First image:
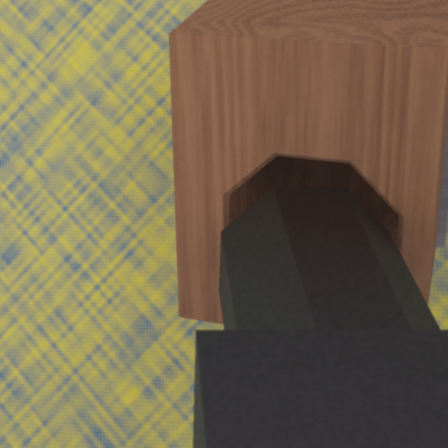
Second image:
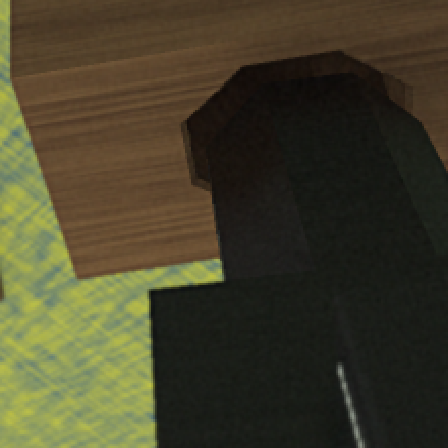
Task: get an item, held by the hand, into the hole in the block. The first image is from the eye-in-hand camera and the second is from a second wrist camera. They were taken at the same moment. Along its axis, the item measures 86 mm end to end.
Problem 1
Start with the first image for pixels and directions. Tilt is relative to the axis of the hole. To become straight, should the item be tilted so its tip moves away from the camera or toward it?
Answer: It should be tilted so its tip moves toward the camera.

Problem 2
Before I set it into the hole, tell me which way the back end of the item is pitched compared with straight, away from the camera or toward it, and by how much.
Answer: Toward the camera by 6°

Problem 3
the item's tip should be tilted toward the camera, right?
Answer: yes

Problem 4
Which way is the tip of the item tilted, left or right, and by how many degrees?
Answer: Left, 19 degrees

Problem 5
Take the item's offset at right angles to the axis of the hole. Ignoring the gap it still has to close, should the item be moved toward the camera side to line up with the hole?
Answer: Yes

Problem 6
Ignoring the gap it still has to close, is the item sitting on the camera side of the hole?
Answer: No
